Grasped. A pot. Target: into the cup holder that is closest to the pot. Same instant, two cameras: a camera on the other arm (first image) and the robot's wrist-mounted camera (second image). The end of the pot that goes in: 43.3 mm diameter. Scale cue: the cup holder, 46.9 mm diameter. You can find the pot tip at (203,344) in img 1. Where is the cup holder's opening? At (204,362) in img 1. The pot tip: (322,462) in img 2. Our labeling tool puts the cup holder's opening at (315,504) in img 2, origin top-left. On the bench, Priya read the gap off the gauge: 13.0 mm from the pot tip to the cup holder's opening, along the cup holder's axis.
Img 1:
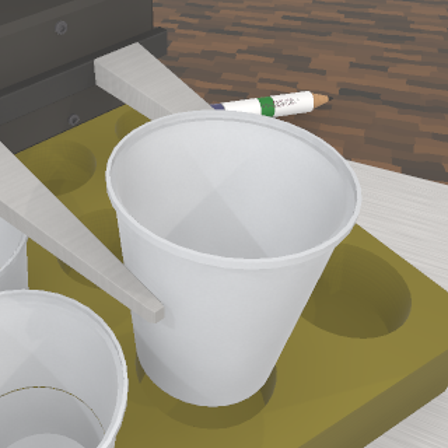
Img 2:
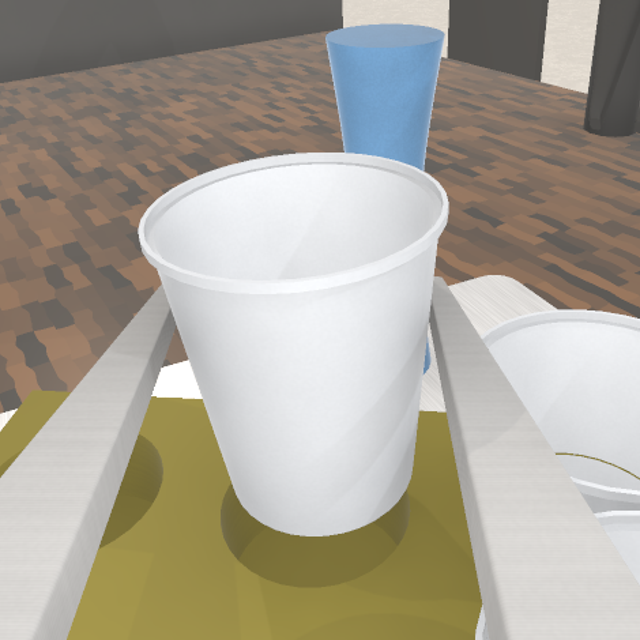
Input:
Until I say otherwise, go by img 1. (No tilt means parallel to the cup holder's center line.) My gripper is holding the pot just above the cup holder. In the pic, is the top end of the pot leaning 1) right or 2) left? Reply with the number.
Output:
1

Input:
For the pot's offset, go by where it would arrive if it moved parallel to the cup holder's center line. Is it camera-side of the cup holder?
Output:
Yes.

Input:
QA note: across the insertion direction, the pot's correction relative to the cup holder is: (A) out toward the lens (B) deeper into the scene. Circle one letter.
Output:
B

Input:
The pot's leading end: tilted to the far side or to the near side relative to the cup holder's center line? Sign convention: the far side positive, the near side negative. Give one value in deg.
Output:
-1.9

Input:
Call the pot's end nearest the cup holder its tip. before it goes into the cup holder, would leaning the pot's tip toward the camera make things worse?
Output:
yes
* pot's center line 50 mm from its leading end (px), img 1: (221,227)
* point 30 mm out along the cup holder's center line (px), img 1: (211,305)
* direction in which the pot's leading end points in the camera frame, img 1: [0.01, 0.78, 0.63]
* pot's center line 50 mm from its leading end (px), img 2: (302,283)
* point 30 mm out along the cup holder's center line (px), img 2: (309,409)
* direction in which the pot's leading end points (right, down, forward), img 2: [0.07, 0.89, 0.46]
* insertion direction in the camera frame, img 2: [0.03, 0.89, 0.46]
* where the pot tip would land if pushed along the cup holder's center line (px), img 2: (324,502)
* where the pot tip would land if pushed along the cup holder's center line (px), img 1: (201,367)

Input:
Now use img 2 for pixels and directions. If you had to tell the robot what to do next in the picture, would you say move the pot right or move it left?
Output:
I'd say move it left.
